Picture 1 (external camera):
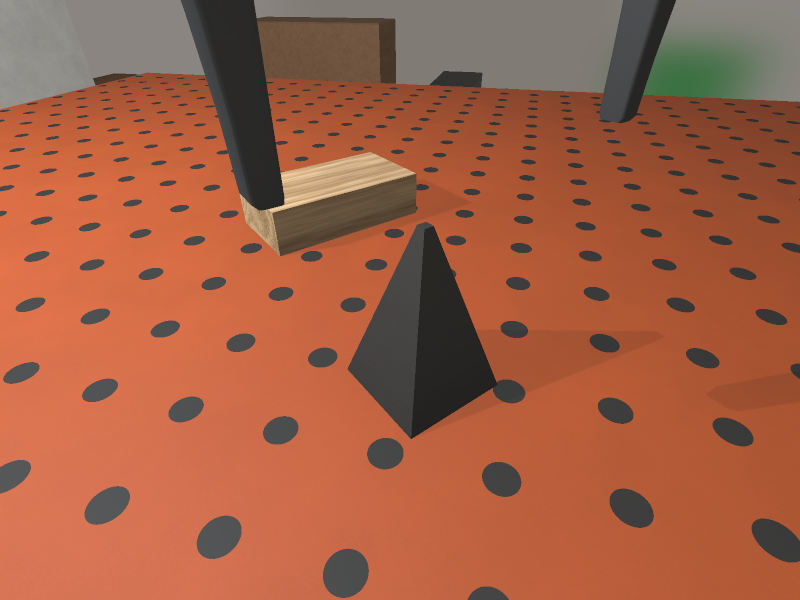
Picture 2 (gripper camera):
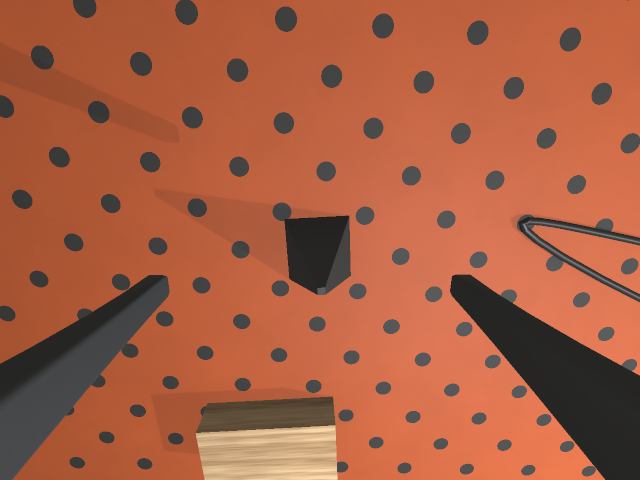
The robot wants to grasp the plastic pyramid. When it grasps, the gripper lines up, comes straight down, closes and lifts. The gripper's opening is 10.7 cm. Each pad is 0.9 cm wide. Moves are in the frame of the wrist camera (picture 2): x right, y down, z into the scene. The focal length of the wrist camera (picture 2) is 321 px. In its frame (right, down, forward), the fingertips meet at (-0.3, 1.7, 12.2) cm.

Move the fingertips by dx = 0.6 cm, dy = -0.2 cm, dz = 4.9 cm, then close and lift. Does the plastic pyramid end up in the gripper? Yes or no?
Yes

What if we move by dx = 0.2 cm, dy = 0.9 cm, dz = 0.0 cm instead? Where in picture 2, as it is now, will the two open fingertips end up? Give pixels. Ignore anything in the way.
(174, 310) and (456, 308)

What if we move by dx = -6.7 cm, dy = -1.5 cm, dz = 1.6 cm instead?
(27, 243) and (280, 243)

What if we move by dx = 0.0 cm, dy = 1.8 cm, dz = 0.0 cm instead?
(168, 333) and (450, 331)

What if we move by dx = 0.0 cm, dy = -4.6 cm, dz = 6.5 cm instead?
(221, 189) and (405, 190)

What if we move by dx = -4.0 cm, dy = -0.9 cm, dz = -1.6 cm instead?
(23, 265) and (352, 265)

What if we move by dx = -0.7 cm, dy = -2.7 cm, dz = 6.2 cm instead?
(207, 221) and (394, 222)

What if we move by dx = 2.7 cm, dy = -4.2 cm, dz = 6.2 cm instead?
(267, 195) and (453, 196)
